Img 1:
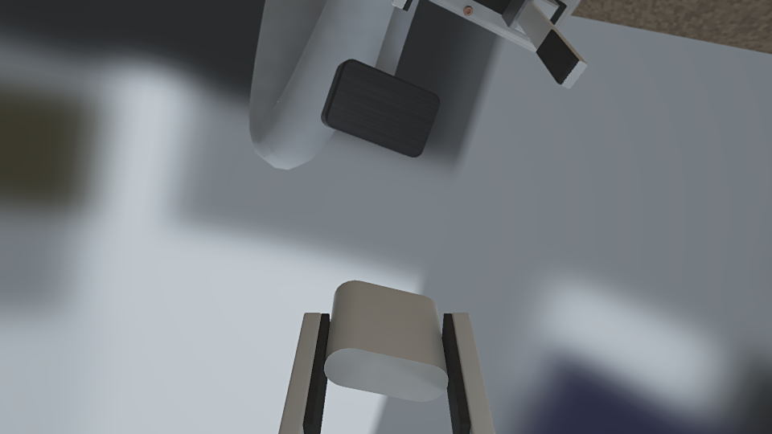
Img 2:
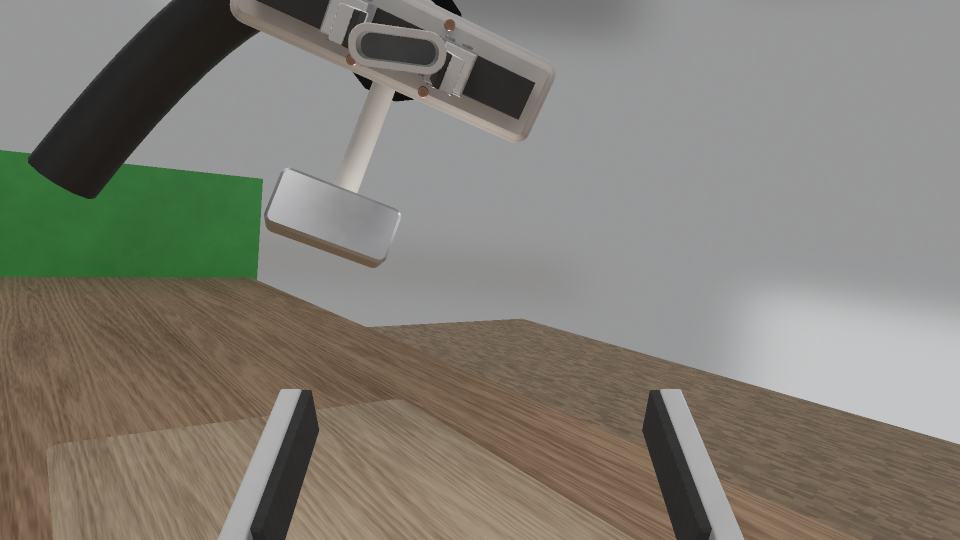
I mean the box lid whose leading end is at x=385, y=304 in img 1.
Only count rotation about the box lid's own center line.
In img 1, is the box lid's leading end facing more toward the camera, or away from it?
Away
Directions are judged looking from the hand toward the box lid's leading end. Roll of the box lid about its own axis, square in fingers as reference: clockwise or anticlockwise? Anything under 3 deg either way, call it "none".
Clockwise
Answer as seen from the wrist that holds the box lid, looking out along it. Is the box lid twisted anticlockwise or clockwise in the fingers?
Clockwise
